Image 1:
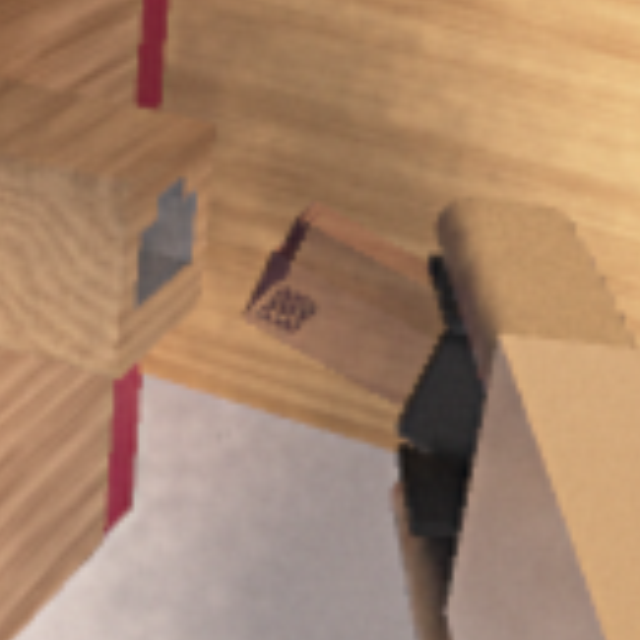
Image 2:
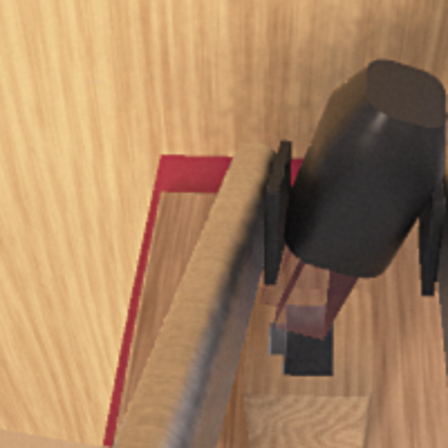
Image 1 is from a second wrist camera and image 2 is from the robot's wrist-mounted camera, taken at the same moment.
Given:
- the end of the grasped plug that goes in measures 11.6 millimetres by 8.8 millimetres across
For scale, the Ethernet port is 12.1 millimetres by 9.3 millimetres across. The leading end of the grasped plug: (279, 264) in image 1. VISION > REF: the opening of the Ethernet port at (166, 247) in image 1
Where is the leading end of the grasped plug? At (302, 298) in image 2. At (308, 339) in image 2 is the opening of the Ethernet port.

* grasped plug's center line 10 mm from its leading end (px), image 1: (385, 322)
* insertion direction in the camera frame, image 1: [-0.93, -0.23, 0.29]
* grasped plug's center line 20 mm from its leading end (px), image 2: (351, 203)
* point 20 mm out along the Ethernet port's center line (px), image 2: (309, 252)
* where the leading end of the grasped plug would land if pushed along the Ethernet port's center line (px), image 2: (302, 339)
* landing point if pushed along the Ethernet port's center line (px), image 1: (168, 237)
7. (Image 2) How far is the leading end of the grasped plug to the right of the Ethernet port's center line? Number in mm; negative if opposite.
-1.0
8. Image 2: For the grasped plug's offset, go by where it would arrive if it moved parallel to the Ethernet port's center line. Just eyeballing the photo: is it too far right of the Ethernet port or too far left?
It's too far left.
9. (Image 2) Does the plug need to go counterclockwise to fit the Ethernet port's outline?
Yes
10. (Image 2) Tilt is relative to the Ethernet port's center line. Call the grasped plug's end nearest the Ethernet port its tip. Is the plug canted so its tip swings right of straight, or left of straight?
Left
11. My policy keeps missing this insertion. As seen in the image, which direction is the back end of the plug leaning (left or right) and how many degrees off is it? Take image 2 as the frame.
Right, 17 degrees
